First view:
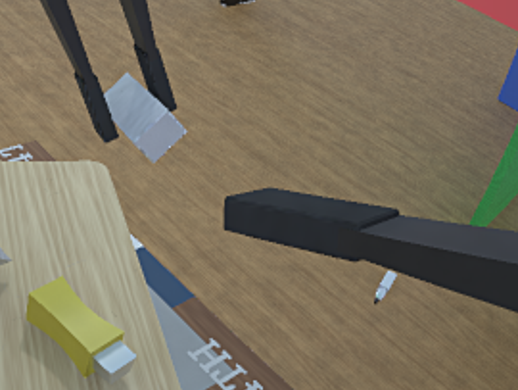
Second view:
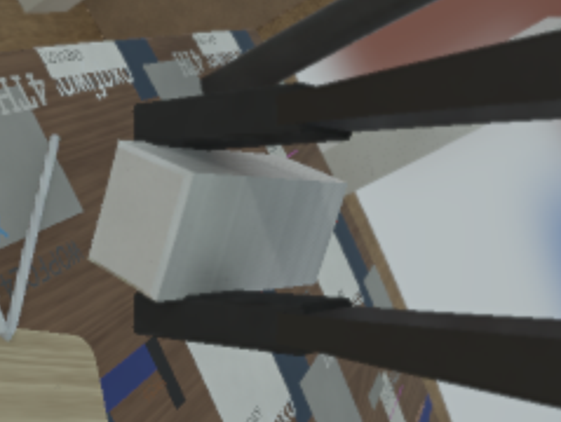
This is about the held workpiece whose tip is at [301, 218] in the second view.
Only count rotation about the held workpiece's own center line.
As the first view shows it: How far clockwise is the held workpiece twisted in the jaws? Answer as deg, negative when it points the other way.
-21
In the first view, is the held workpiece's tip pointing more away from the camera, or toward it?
Toward
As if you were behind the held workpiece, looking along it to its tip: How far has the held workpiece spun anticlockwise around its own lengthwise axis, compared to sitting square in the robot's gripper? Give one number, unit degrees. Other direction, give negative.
-21
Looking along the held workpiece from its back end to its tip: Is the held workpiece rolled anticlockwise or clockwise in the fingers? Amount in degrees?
21° clockwise
